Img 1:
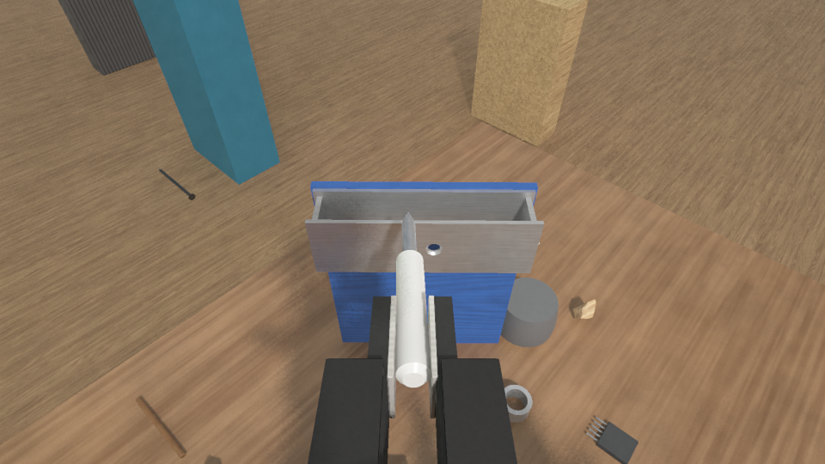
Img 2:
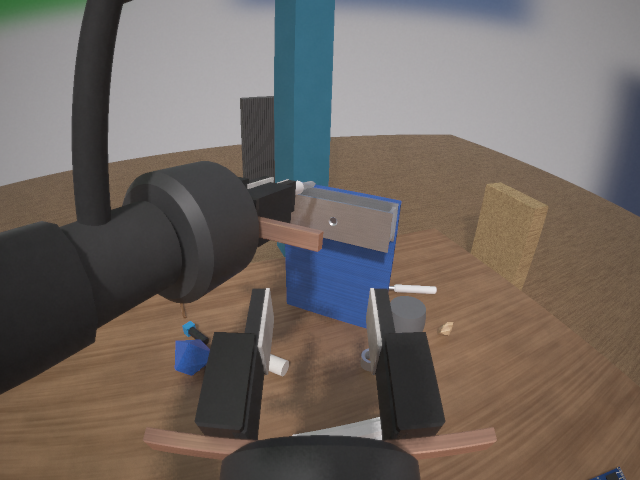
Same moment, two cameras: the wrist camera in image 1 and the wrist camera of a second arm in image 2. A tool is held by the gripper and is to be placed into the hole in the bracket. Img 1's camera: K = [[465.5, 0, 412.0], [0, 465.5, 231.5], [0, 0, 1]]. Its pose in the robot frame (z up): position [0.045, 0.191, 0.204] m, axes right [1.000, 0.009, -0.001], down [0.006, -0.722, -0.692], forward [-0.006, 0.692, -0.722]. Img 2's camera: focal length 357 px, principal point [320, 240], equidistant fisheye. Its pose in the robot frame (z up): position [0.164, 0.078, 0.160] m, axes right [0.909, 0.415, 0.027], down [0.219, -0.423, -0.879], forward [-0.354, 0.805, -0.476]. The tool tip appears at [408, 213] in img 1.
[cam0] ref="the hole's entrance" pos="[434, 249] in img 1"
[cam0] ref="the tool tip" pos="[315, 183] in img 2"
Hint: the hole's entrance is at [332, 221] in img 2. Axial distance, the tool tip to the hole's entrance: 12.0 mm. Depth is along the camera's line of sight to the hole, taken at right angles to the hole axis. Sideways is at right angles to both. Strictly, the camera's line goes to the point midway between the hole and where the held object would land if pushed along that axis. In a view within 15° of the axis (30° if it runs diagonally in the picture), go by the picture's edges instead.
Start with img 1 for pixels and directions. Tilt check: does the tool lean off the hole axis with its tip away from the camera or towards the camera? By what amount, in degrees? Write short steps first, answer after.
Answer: Tip at [408, 213]
50 mm back along its center line: [410, 284]
If it were straight, that would be at [406, 304]
The difference has a component of 17.6 px towards the camera
At about 1.6 px/mm, that's 17.6 / 1.6 = 11.0 mm
Its rear end leans asin(11.0 / 50) = 13° that way, so its tip points away from the camera
Final answer: 13° away

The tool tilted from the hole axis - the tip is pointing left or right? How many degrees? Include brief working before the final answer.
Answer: Tip at [408, 213]
50 mm back along its center line: [410, 284]
If it were straight, that would be at [406, 304]
The difference has a component of 5.1 px right
At about 2.69 px/mm, that's 5.1 / 2.69 = 1.9 mm
Its rear end leans asin(1.9 / 50) = 2° that way, so its tip points left
Final answer: 2° left

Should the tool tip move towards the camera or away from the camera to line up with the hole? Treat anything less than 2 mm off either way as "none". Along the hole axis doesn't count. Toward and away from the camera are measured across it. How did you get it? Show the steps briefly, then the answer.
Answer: Img 1: tip at [408, 213], hole at [434, 249]
Img 2: tip at [315, 183], hole at [332, 221]
Let g be the gap along the axis, d the offset away from img 1's camera, and s the offset to the right in img 1
s ≈ -12.5 mm
In img 1 it looks -16.9 mm out along the axis: 0.75 g + 0.66 d + 0.02 s = -16.9
In img 2 it looks -34.0 mm across the axis (down is positive): 0.63 d + 0.78 s = -34.0
Solving: g = 11.7 mm, d = -38.5 mm
Final answer: away
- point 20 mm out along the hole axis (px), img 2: [324, 229]
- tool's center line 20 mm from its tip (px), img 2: [305, 185]
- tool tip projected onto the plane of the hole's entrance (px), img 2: [321, 179]
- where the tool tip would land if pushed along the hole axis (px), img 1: [408, 195]

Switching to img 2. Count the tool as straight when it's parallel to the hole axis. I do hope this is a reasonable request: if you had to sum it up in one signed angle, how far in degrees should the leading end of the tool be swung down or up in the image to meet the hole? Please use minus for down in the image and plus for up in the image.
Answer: +7°
